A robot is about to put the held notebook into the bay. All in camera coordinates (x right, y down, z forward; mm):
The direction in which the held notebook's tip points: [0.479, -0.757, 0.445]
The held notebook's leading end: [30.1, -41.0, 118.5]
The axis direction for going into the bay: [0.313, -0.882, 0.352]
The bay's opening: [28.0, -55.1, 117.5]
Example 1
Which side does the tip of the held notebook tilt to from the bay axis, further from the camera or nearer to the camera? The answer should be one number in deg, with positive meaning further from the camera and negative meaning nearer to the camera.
+8
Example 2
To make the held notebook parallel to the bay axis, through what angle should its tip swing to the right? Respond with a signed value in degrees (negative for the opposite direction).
-11
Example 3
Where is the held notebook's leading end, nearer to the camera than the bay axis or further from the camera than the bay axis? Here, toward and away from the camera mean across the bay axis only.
further
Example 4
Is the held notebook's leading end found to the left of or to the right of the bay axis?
right
